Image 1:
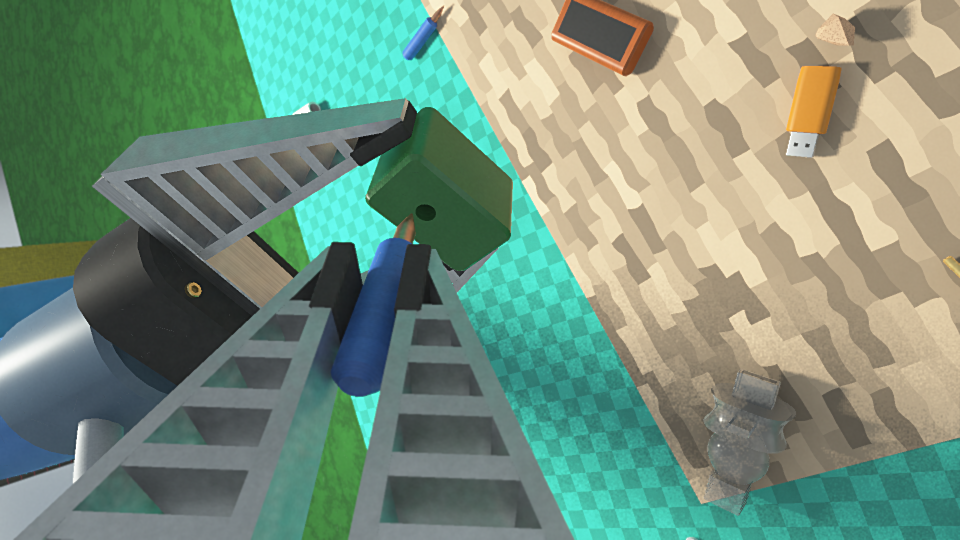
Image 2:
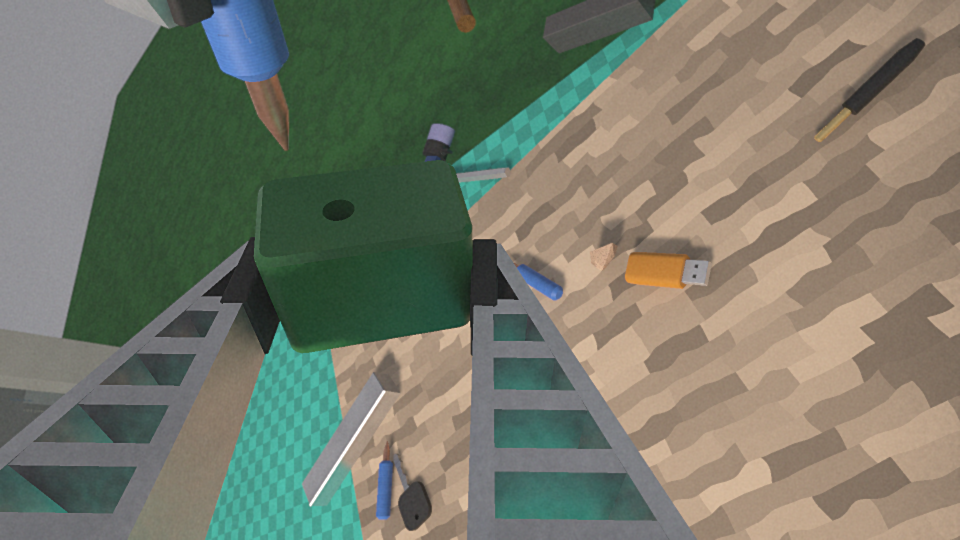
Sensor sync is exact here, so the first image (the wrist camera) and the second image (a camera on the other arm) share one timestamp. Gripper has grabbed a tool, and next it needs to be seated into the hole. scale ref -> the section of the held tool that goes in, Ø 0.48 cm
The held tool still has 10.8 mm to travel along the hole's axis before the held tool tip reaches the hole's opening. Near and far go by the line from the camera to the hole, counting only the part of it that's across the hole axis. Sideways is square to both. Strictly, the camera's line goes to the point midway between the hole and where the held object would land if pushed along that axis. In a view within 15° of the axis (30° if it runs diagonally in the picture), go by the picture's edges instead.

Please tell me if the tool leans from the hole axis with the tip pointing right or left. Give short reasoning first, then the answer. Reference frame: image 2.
Tip at (286, 149)
20 mm back along its center line: (244, 30)
If it were straight, that would be at (251, 29)
The difference has a component of 7.1 px left
At about 7.51 px/mm, that's 7.1 / 7.51 = 0.9 mm
Its tail end leans asin(0.9 / 20) = 3° that way, so its tip points right
Final answer: Right
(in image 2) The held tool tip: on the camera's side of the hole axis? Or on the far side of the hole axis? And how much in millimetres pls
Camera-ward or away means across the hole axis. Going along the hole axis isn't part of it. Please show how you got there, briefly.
Image 2: tip at (286, 149), hole at (338, 210)
Image 1: tip at (411, 214), hole at (425, 212)
Let g be the gap along the axis, d the offset away from image 2's camera, and s the offset to the right in image 2
s ≈ -5.8 mm
In image 2 it looks 11.4 mm out along the axis: 0.76 g + 0.65 d + 0.02 s = 11.4
In image 1 it looks 1.2 mm out along the axis: 0.62 g - 0.72 d + 0.31 s = 1.2
Solving: g = 10.8 mm, d = 5.1 mm
Final answer: Far side, 5.1 mm
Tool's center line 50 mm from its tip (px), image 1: (358, 374)
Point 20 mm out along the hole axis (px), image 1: (414, 262)
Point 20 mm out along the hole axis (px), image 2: (315, 110)
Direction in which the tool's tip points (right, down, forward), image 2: [0.03, 0.66, 0.75]
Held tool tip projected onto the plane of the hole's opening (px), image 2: (301, 199)
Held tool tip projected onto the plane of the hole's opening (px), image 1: (418, 189)
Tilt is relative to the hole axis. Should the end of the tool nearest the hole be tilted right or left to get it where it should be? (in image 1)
left
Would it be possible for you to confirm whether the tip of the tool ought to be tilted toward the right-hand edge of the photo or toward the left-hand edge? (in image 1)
It ought to be tilted toward the left-hand edge.
